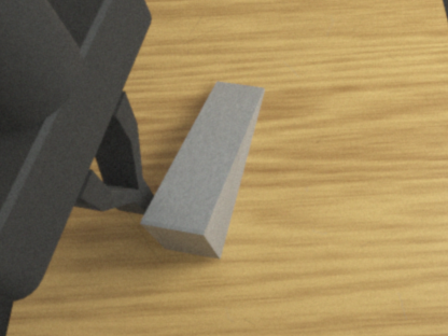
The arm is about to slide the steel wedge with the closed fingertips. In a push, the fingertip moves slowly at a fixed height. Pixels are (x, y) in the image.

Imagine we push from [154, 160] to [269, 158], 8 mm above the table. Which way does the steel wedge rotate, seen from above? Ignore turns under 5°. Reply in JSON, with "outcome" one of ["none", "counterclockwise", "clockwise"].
{"outcome": "clockwise"}

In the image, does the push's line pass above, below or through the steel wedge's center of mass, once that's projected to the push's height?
Above it

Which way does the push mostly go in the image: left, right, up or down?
right
